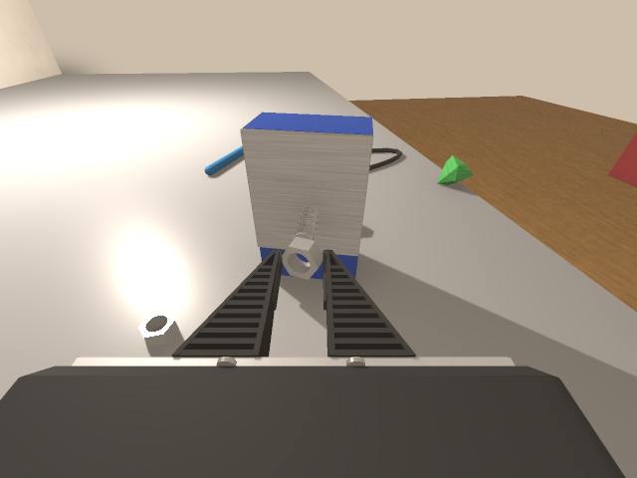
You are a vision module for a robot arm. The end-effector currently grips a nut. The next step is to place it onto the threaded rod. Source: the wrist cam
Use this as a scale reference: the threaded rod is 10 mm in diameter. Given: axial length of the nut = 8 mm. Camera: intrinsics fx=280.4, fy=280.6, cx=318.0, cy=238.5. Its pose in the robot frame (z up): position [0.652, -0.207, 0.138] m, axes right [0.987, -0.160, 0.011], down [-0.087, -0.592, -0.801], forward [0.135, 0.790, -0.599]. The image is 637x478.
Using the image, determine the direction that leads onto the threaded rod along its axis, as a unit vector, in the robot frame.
[0.29, 0.96, 0.00]

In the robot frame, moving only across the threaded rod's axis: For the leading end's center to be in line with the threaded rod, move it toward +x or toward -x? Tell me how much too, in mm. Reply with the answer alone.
2.8 mm -x

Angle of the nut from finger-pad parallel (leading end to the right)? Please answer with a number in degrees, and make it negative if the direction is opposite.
20

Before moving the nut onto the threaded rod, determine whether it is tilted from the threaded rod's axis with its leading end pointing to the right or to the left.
right

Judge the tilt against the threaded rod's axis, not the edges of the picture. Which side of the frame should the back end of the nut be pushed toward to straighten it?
Right

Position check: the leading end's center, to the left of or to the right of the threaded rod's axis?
right

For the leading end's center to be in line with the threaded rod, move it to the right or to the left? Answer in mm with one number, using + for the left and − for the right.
3.0

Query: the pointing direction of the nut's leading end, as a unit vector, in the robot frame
[0.49, 0.87, -0.06]

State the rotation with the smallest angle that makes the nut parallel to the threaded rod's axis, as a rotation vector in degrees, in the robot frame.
[3, -1, 13]

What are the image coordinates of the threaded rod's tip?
[302, 241]

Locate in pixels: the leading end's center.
[305, 252]

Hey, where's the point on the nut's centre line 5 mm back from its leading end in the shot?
[301, 259]

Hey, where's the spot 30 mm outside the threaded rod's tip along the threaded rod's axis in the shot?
[289, 285]

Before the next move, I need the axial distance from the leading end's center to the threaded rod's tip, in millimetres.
8.1

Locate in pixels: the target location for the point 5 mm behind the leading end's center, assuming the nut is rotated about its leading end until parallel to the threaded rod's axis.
[304, 259]

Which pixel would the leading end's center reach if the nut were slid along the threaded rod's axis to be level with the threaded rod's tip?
[308, 242]
